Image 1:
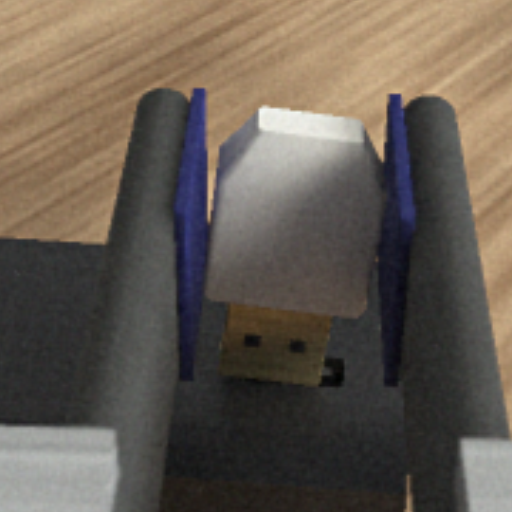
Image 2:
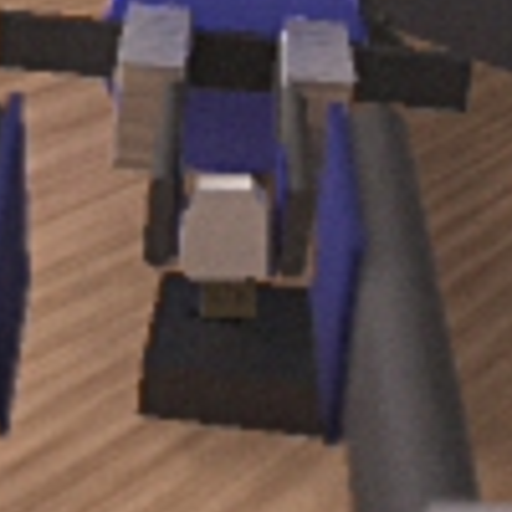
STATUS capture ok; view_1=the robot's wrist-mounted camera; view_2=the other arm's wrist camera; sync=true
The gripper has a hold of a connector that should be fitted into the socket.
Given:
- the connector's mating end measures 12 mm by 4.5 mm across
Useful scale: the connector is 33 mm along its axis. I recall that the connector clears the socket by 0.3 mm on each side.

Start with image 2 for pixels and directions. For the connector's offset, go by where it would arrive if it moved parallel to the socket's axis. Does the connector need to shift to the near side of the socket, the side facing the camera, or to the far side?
near
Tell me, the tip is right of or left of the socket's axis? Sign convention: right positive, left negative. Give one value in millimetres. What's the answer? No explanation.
2.7
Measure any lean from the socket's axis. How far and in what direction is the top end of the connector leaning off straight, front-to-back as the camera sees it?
5° toward the camera
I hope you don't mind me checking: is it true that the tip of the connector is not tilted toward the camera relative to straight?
Yes
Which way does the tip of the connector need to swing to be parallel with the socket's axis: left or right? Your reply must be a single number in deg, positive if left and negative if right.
7
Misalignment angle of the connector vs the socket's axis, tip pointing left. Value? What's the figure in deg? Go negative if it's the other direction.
-7
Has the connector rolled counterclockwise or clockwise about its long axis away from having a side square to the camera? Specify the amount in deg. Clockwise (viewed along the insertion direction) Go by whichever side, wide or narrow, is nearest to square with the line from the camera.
Can't tell exactly from this view: probably between 23 degrees clockwise and 19 degrees counterclockwise. A closer look or another angle would help.
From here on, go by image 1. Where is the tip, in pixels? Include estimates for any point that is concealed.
[268, 369]
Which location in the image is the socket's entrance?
[291, 369]
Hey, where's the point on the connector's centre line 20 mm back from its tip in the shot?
[292, 229]
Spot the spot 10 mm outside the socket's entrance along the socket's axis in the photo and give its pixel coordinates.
[293, 306]
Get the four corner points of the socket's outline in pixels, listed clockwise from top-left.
[241, 351], [344, 358], [343, 388], [237, 380]
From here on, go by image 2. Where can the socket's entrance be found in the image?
[215, 317]
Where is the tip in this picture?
[228, 311]
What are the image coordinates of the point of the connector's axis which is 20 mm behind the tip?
[226, 236]
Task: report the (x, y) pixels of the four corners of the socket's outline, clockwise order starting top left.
[188, 307], [244, 314], [243, 326], [186, 319]
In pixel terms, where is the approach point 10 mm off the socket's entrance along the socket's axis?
[219, 278]
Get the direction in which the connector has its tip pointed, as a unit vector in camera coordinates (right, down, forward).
[0.05, 0.86, 0.51]
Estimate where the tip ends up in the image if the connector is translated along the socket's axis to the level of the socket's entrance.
[227, 315]
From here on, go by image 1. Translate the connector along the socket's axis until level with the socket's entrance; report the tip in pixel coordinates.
[268, 375]
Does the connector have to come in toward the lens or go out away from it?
out
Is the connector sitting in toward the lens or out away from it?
in
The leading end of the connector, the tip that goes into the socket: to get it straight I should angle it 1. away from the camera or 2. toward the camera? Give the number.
1
